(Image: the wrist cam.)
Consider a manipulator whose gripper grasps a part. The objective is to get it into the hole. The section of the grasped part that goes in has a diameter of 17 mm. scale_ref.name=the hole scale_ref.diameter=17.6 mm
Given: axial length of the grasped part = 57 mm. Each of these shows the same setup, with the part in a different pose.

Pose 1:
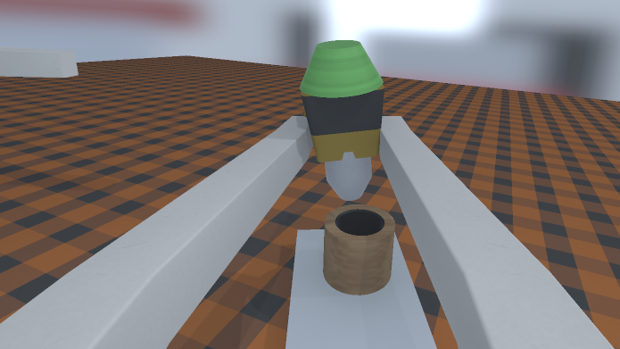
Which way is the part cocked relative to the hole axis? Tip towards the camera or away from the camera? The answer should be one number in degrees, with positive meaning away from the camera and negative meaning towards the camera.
8

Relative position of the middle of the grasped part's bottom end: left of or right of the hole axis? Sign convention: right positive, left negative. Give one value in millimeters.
-4.1

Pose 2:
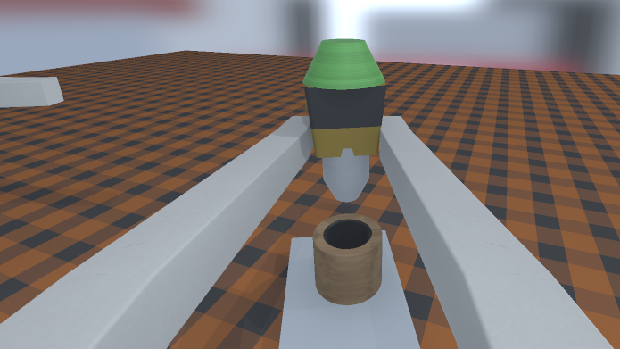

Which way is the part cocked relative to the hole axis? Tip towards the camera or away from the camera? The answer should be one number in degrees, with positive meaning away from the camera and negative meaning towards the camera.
0

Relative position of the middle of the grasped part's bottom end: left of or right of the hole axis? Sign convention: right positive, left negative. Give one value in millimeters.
0.0

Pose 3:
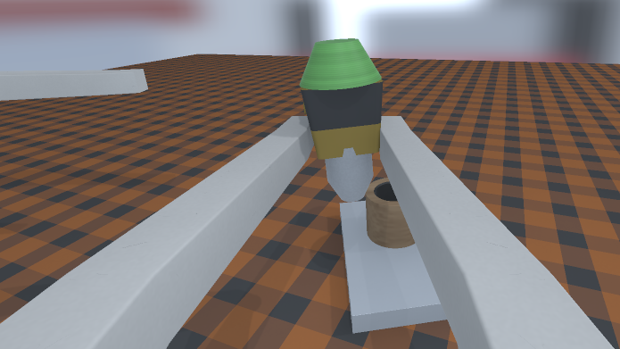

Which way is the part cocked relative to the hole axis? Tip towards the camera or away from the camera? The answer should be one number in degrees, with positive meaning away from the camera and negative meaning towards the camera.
0

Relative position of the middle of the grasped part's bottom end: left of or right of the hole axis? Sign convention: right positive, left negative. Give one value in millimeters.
-17.4

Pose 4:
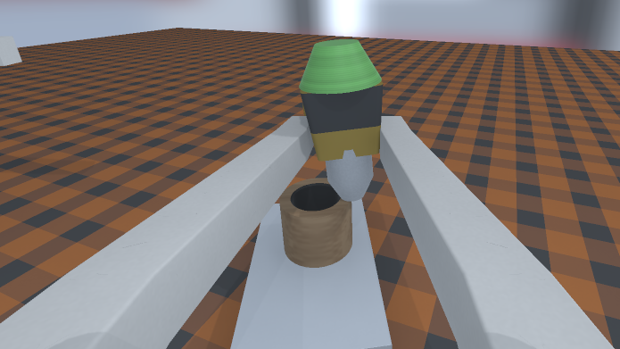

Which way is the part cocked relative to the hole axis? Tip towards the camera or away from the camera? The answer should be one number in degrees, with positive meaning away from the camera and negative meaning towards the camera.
-1

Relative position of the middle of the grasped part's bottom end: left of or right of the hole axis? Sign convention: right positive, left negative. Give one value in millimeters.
13.7

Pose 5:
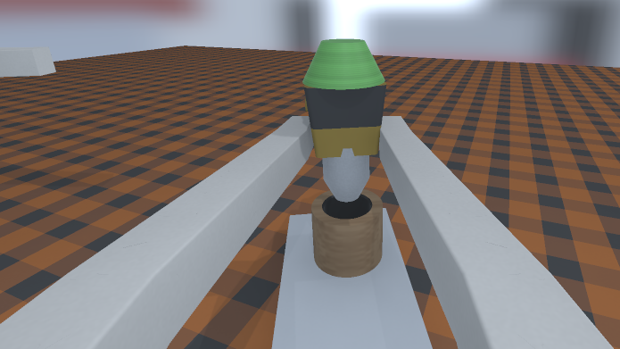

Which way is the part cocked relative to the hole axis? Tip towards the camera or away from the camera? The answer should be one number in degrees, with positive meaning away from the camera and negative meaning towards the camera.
0

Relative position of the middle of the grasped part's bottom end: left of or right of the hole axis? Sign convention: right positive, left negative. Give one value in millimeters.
0.0

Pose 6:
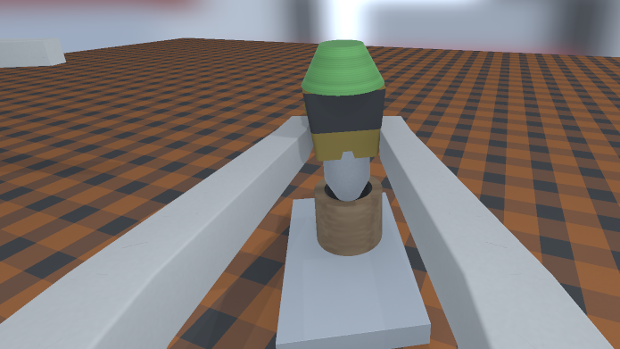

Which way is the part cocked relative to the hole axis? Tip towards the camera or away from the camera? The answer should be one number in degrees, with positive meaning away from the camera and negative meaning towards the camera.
3

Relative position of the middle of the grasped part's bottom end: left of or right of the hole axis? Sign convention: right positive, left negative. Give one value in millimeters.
-0.1

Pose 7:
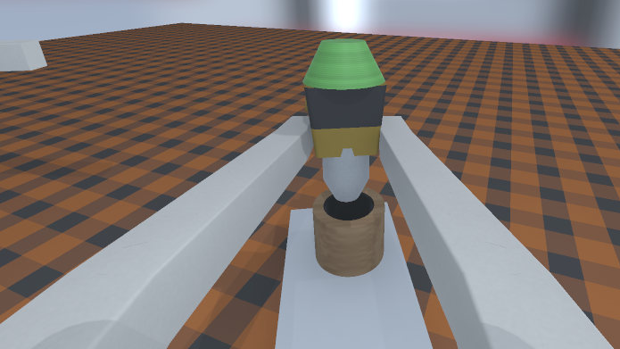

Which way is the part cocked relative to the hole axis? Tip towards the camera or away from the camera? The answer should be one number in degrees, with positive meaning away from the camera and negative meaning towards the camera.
-4

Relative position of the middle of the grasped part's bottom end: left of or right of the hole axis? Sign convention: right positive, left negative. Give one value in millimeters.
-0.7

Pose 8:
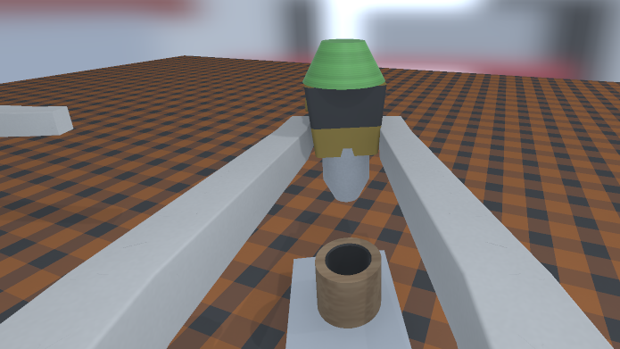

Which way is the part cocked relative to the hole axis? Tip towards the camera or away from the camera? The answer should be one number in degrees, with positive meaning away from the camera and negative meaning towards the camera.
0

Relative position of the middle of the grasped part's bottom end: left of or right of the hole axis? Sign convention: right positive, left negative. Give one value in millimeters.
-0.1
